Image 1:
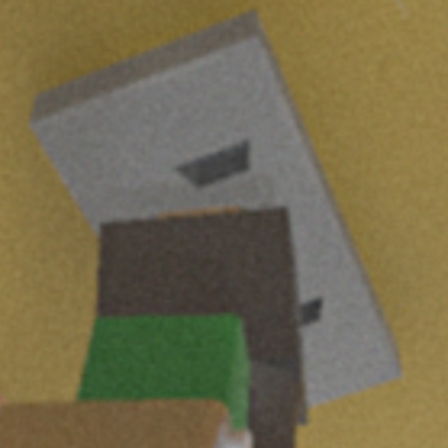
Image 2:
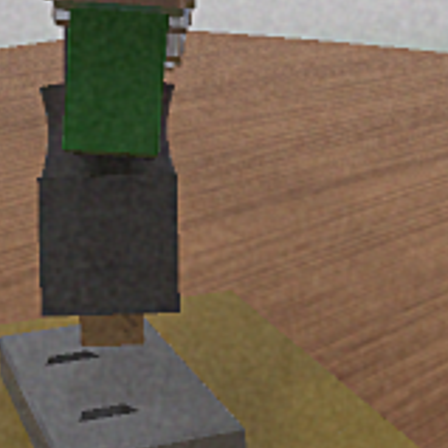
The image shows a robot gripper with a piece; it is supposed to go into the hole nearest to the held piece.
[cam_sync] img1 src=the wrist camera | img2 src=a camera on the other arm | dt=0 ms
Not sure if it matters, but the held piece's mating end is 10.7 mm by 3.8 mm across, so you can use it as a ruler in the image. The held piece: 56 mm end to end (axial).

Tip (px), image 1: (202, 219)
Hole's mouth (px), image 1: (217, 166)
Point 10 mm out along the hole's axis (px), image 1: (217, 205)
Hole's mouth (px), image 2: (106, 412)
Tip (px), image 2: (112, 344)
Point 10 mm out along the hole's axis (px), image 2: (102, 358)
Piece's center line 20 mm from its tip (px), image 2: (109, 225)
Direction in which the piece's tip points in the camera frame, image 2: [0.02, 0.99, 0.10]
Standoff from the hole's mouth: 12 mm
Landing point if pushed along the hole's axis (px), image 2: (117, 410)
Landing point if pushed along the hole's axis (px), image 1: (203, 171)
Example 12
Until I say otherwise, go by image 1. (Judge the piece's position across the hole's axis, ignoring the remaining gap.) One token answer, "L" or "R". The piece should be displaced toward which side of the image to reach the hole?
R
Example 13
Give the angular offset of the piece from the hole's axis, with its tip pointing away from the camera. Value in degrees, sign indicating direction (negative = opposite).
-15
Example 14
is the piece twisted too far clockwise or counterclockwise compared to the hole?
clockwise
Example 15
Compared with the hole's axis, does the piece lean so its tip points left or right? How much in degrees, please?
1 degree left
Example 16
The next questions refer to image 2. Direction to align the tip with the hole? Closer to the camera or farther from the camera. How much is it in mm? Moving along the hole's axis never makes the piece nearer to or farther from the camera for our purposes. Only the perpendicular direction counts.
0 mm
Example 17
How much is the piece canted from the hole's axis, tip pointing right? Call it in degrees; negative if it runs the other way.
-2
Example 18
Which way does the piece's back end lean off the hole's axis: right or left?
Right
